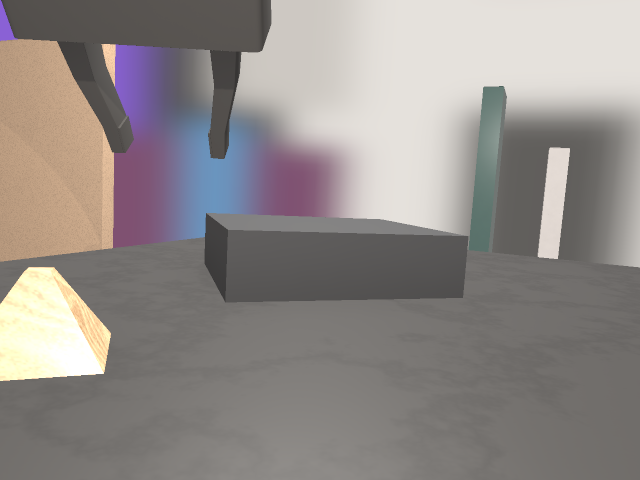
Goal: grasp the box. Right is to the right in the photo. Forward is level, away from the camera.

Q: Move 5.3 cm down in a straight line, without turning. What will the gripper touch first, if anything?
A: The box
